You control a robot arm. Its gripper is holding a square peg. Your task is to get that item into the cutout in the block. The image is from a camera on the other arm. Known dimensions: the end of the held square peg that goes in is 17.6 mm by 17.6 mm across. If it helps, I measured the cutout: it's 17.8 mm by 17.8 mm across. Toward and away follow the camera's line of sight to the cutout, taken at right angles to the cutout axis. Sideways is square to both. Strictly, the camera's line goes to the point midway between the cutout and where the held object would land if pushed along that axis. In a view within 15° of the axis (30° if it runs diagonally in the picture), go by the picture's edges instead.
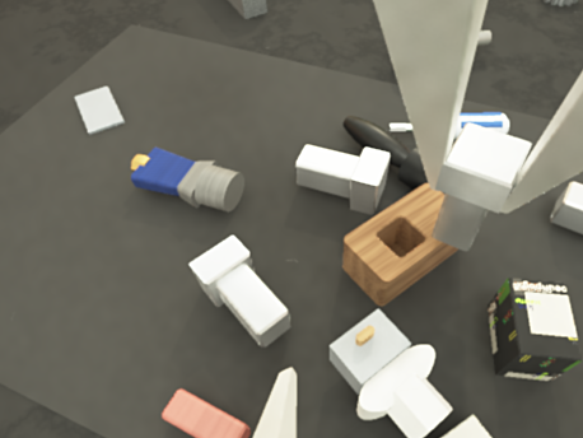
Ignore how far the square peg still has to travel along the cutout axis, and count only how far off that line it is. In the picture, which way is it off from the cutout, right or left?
right

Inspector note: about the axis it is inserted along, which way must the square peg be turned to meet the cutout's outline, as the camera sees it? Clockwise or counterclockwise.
clockwise

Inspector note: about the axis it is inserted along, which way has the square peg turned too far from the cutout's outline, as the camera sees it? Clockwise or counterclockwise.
counterclockwise

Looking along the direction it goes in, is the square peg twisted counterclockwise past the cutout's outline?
Yes.

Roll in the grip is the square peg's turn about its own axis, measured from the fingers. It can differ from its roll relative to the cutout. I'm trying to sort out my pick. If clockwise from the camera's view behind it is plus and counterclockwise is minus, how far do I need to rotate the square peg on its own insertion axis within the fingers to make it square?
-3.8°

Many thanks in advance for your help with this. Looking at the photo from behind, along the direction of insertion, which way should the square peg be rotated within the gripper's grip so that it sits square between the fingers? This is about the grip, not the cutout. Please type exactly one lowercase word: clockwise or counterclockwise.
counterclockwise

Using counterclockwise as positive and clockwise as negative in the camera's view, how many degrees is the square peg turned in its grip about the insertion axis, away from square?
-3.8°
